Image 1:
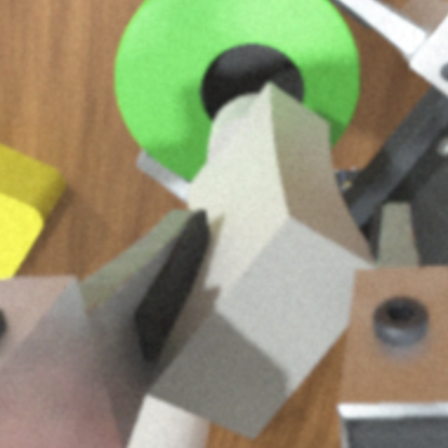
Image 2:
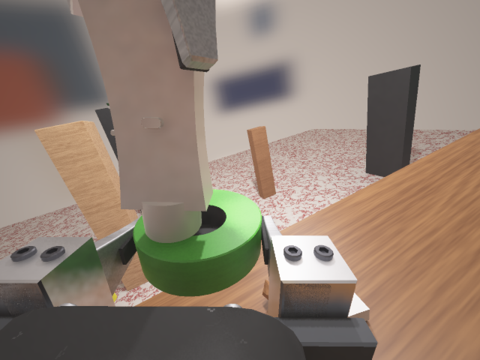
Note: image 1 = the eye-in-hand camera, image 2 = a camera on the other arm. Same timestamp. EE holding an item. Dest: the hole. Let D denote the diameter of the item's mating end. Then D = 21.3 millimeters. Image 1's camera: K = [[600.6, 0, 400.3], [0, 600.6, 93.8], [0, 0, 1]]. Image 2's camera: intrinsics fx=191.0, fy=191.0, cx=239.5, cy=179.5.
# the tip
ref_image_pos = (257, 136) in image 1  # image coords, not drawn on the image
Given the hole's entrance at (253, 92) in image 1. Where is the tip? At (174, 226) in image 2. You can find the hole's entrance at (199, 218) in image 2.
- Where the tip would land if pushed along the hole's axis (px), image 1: (257, 134)

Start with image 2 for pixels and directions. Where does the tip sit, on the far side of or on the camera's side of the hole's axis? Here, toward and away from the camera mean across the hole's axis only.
Camera's side

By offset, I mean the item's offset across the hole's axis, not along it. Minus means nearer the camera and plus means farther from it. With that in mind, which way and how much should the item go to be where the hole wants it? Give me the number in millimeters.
+4.0 mm
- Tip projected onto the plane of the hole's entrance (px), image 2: (175, 228)
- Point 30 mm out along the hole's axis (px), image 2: (191, 150)
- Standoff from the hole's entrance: 0.7 mm

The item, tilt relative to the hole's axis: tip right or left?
Left

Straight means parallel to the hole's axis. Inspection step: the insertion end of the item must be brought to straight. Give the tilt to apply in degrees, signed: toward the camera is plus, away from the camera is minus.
-1.8°

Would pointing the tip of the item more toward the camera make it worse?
Yes
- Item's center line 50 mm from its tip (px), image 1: (264, 246)
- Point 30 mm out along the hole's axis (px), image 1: (258, 146)
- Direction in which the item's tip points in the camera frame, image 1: [-0.24, -0.29, 0.93]

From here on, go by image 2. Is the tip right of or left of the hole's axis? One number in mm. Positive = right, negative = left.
-10.1

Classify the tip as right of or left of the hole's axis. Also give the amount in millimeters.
Left, 10.1 mm
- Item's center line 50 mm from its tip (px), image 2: (159, 89)

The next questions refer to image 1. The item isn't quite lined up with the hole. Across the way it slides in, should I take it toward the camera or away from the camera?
toward

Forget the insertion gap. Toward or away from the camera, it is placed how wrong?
Too far away from the camera
